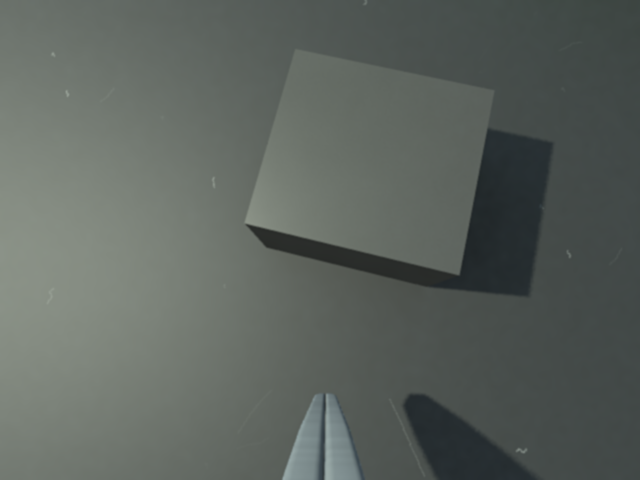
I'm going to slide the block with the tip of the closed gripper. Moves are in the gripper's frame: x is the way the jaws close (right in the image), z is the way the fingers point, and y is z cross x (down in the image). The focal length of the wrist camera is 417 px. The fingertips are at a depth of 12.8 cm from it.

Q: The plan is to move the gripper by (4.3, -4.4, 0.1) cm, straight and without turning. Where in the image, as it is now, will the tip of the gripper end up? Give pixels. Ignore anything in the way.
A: (492, 275)

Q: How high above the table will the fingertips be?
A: 6.7 cm

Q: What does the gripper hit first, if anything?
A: Nothing
